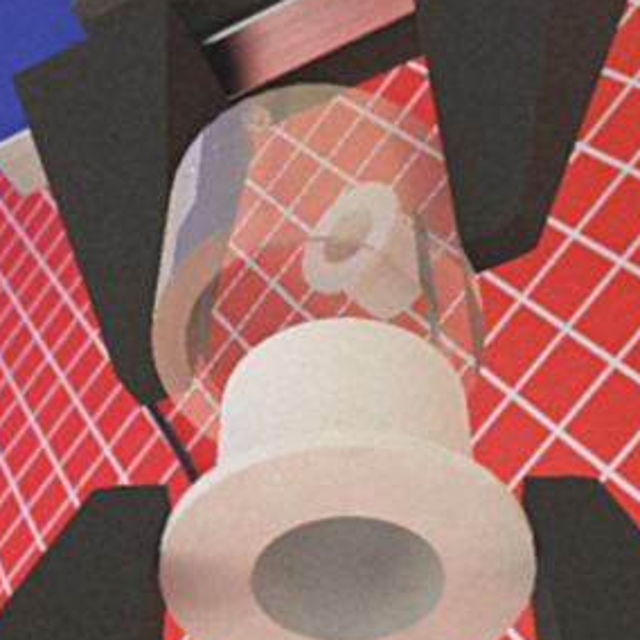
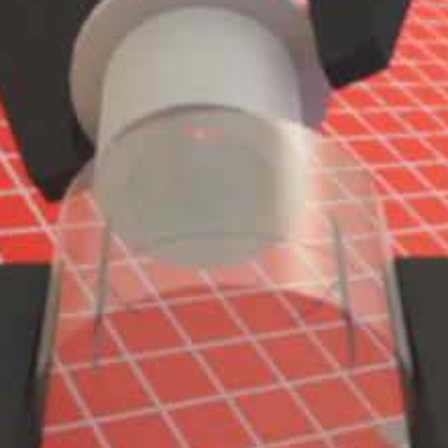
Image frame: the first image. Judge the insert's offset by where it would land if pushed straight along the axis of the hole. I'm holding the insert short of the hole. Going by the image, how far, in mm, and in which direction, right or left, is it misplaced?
2.6 mm, right
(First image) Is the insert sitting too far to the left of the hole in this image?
No
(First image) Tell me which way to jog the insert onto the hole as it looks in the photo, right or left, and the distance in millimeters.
Left, 2.6 millimeters
